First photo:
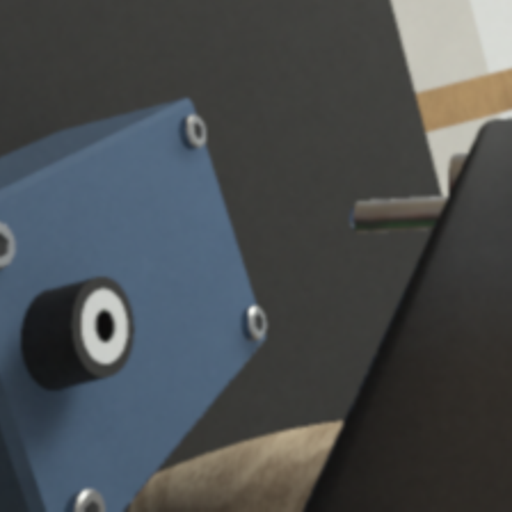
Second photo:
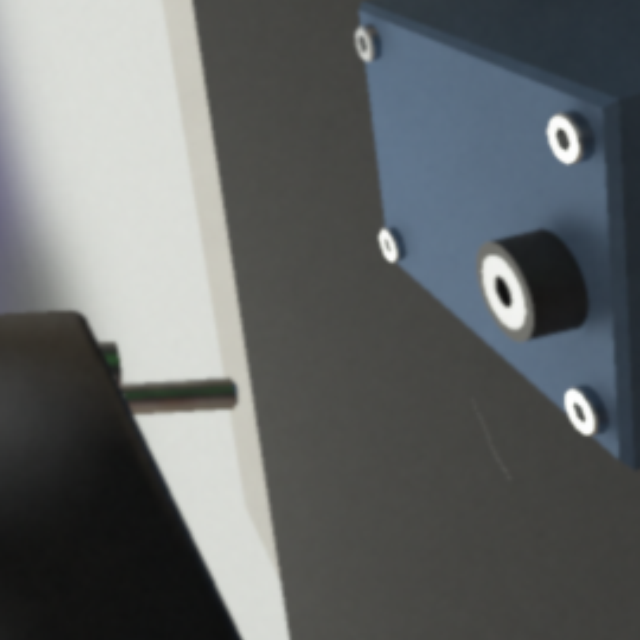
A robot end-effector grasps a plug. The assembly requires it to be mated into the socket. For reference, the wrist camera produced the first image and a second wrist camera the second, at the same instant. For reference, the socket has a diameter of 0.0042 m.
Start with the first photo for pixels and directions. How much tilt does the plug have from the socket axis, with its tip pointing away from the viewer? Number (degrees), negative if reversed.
-3
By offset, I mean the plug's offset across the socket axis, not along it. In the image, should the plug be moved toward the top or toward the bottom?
Bottom
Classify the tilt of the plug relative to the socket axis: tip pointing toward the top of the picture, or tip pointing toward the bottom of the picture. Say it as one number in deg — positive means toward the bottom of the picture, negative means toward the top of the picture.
-11
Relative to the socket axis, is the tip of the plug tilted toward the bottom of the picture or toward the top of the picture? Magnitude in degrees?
11° up
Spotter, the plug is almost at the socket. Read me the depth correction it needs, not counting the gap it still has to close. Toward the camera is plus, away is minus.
-1.1 mm
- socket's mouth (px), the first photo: (104, 326)
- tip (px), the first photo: (353, 217)
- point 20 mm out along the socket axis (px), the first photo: (255, 286)
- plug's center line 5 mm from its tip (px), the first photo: (392, 215)
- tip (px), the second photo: (235, 393)
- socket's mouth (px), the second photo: (503, 291)
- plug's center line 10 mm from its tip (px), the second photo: (157, 397)
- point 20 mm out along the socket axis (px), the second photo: (344, 330)
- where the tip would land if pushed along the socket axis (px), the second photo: (504, 328)
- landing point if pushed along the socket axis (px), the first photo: (93, 285)
